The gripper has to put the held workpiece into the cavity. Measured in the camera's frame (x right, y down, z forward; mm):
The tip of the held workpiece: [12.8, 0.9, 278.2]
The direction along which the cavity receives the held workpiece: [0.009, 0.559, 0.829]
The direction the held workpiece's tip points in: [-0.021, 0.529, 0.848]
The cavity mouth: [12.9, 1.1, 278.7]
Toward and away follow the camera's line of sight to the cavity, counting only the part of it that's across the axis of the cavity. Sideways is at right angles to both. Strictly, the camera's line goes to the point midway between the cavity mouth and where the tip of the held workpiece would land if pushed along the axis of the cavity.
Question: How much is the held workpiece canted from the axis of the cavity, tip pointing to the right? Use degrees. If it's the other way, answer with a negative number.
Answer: -2
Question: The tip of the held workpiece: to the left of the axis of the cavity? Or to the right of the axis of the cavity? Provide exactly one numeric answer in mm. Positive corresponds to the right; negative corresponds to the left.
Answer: -0.1
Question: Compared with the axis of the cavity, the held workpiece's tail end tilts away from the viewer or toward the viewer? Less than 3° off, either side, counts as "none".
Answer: none
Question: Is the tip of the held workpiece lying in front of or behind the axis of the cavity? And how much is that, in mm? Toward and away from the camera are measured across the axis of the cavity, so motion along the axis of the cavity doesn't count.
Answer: In front, 0.1 mm
